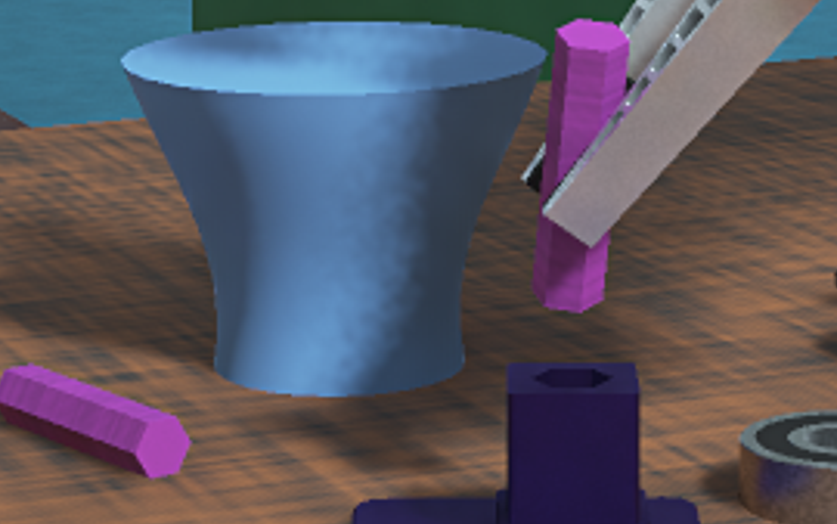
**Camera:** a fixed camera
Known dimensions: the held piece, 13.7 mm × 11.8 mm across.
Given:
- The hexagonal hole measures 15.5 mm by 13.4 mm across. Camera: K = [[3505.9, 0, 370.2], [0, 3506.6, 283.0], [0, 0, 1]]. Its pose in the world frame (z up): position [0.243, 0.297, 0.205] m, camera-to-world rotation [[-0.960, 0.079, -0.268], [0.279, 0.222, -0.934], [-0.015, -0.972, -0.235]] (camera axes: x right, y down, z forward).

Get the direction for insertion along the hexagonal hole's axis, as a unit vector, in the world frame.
[0.00, 0.00, -1.00]
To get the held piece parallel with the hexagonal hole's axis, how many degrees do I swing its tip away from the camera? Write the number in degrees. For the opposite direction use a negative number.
-16
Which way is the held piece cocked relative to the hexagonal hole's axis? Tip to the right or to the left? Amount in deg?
5° left
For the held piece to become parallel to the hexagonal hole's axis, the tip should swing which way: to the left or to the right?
right
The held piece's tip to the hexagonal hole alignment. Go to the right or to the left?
right
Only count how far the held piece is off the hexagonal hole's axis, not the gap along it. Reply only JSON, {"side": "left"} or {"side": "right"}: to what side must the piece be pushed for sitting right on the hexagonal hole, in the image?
{"side": "right"}
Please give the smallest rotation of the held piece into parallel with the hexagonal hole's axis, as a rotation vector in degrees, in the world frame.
[17, -1, 0]
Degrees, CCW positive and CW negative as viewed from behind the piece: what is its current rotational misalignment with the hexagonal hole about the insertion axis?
-9°
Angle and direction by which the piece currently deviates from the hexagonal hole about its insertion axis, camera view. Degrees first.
9° clockwise
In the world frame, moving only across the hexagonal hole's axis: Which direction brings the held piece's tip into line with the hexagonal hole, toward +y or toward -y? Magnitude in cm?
1.44 cm +y
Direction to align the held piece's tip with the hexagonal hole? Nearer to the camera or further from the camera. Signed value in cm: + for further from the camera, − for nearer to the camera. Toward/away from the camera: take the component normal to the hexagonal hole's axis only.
-1.49
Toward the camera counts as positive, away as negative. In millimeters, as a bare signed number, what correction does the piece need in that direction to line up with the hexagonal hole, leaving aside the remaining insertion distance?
14.9
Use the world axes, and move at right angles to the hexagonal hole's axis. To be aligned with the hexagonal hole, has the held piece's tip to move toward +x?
yes
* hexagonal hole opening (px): [572, 377]
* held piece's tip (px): [566, 294]
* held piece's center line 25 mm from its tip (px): [578, 179]
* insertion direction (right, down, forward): [0.01, 0.97, 0.23]
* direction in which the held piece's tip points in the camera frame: [-0.06, 0.86, 0.50]
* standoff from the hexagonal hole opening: 1.24 cm
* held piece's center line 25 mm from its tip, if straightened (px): [566, 165]
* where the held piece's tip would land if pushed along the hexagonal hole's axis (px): [567, 357]
